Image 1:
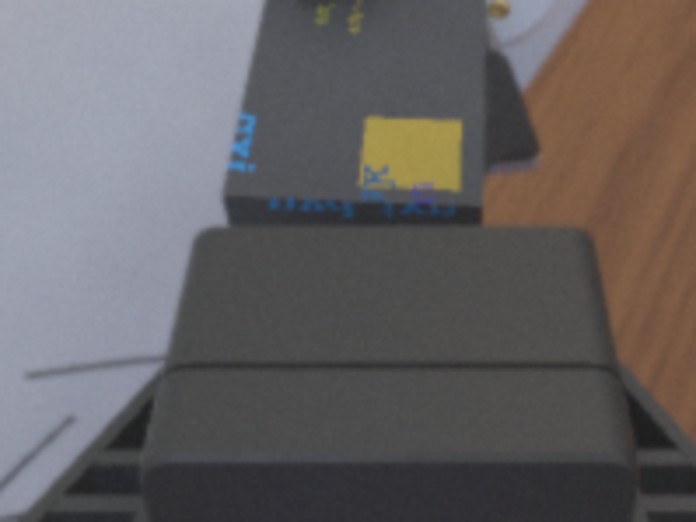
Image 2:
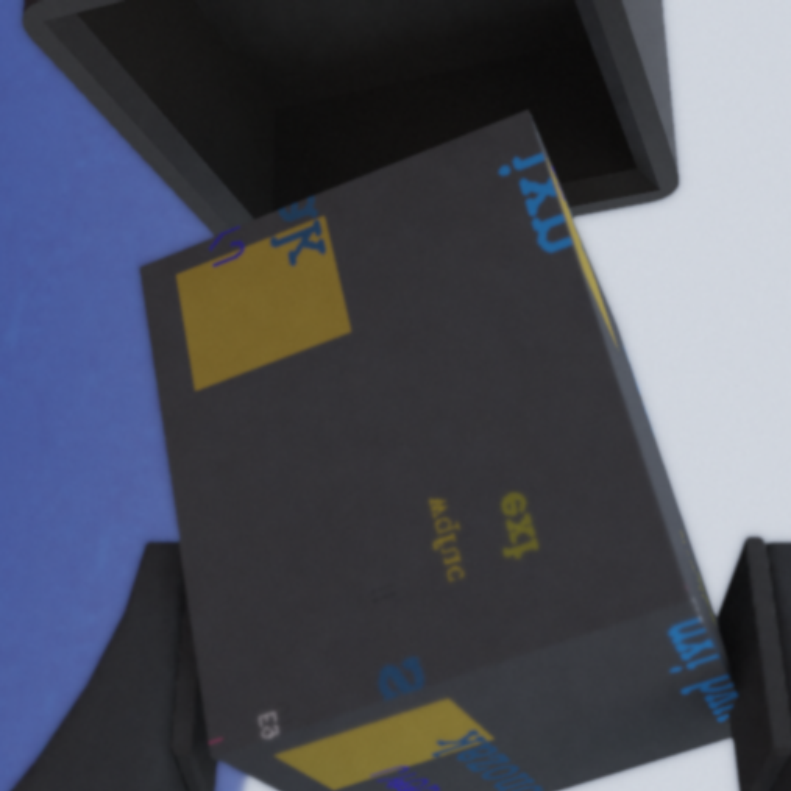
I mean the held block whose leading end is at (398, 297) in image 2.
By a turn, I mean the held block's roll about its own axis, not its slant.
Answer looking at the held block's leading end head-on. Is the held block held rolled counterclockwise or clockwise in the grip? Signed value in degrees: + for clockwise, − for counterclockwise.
+19
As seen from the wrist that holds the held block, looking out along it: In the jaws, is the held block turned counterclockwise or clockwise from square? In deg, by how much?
19° counterclockwise
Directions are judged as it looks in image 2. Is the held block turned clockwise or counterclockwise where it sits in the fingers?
Counterclockwise
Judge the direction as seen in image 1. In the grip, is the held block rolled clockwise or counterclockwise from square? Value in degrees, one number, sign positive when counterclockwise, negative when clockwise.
-19
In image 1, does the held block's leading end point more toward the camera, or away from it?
Toward
